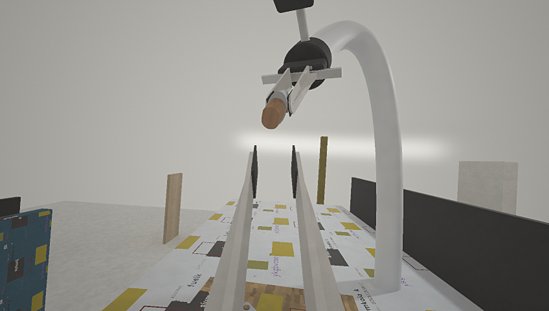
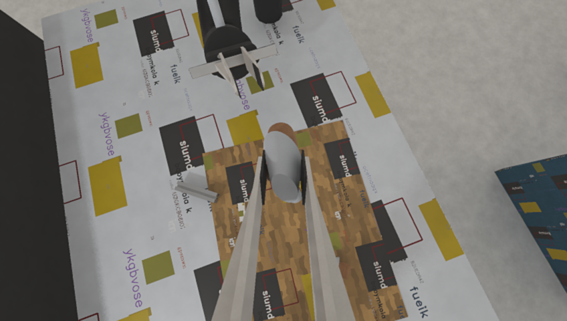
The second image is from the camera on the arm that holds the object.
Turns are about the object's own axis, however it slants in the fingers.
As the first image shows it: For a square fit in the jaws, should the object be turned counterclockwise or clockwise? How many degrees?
Counterclockwise, 21°
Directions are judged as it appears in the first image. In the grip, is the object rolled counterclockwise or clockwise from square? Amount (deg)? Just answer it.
Clockwise, 21°
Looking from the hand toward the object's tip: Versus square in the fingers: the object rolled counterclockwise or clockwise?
Counterclockwise
